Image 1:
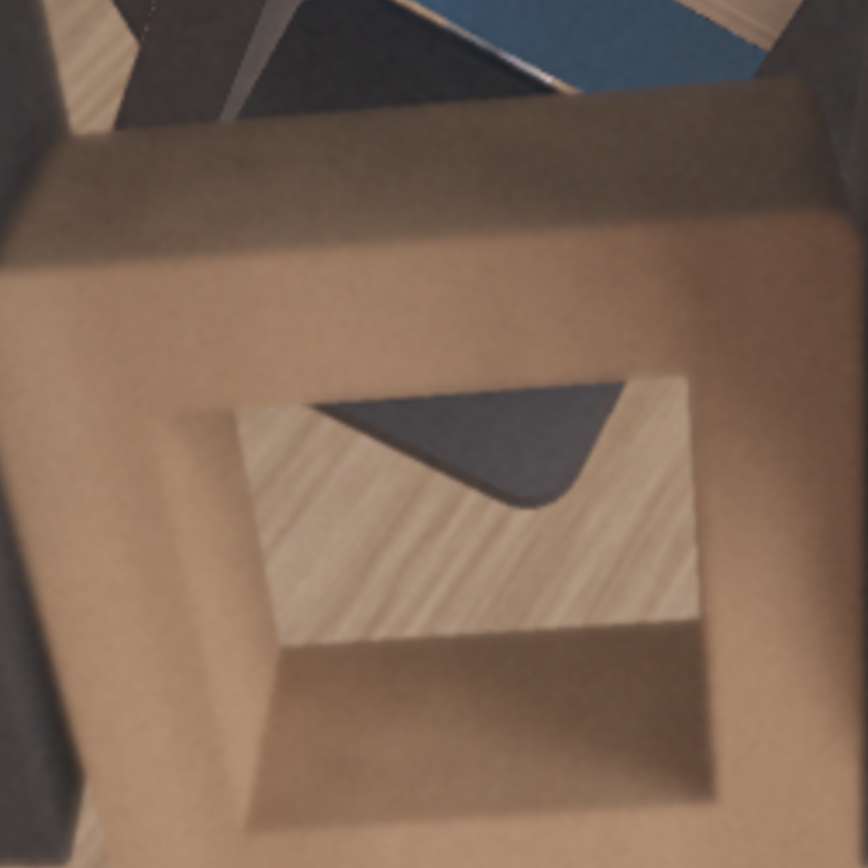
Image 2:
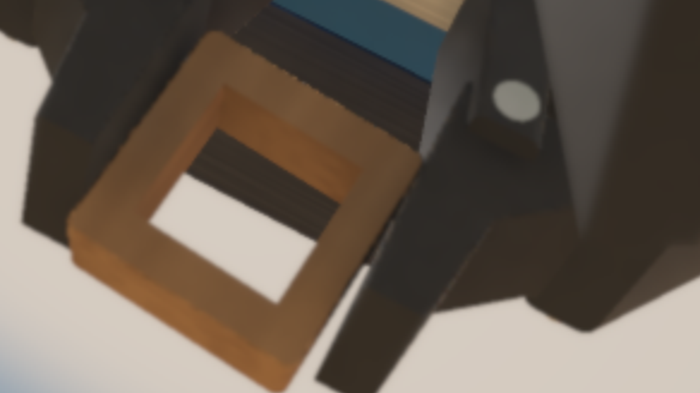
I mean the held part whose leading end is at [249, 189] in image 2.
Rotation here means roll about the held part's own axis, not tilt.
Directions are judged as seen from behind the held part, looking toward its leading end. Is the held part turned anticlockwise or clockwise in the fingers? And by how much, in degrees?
anticlockwise, 5°

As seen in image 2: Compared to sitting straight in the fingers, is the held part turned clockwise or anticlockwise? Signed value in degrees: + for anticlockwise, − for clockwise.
-5

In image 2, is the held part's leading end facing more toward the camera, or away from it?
toward

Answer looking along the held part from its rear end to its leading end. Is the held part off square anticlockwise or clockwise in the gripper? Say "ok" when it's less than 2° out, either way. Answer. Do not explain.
anticlockwise
